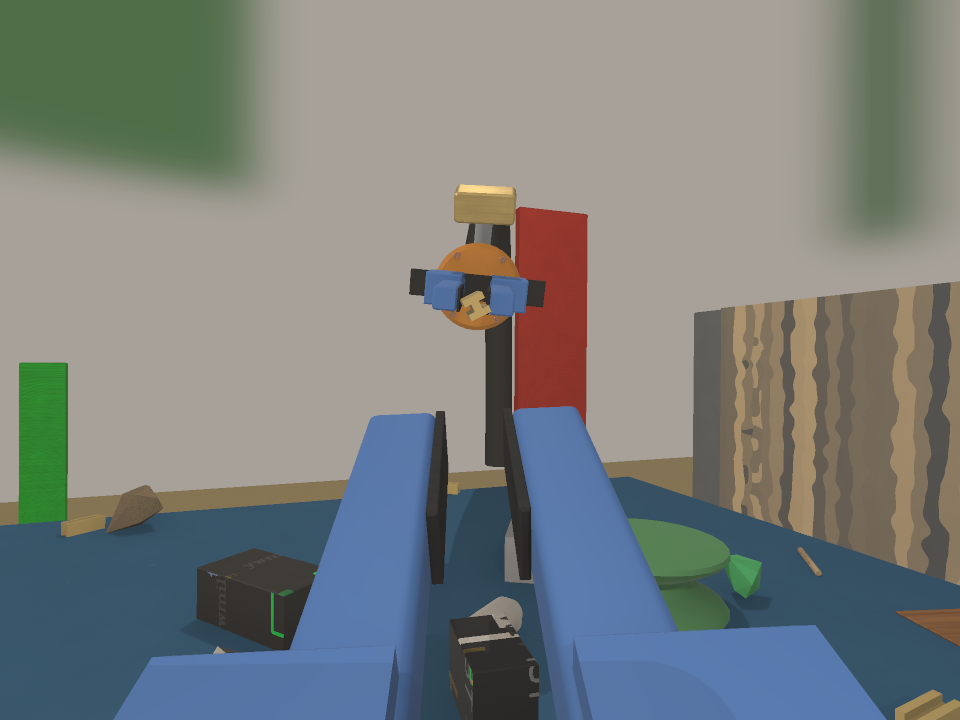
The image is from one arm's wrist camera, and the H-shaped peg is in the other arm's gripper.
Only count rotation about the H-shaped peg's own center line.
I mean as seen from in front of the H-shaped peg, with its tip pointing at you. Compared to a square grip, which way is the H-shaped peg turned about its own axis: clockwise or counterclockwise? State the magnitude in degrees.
Counterclockwise, 32°

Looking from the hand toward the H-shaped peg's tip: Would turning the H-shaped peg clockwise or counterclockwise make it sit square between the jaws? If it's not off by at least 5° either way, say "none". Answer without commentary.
Counterclockwise
